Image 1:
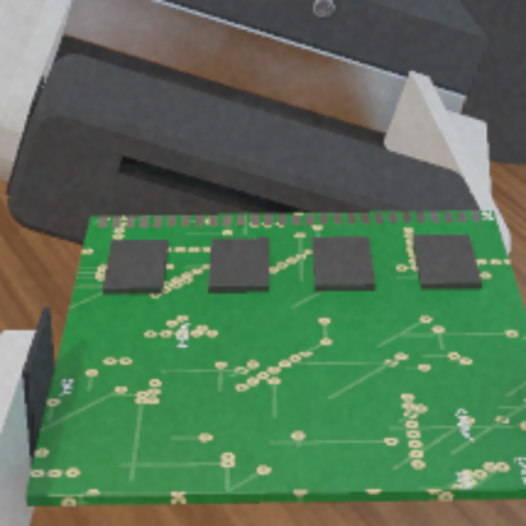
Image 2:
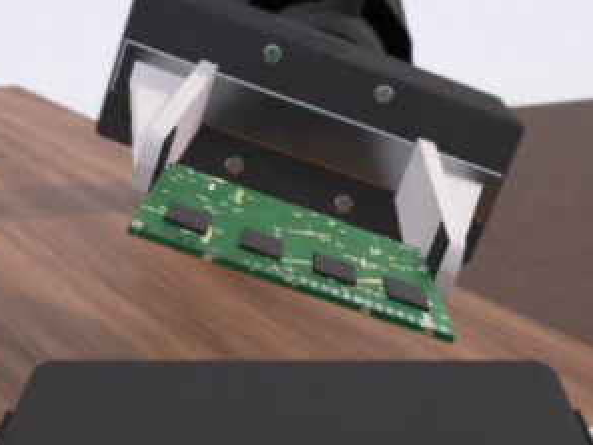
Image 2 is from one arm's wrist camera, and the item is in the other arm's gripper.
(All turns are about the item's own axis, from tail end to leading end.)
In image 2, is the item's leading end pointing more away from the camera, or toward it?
Toward
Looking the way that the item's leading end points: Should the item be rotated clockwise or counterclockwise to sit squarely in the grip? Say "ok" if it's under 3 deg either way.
ok
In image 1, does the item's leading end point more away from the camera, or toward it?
Away
